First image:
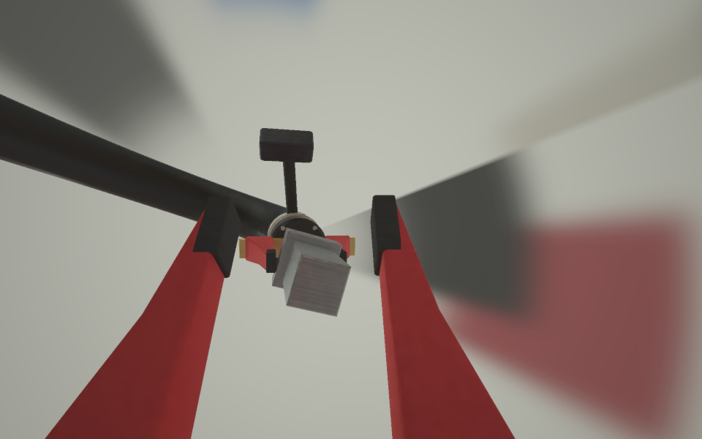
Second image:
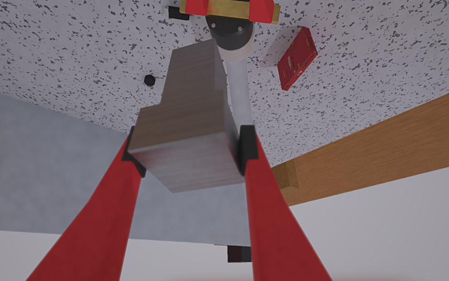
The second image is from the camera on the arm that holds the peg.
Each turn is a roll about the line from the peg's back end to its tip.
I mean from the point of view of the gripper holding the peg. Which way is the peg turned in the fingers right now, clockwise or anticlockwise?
anticlockwise

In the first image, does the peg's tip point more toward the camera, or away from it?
toward
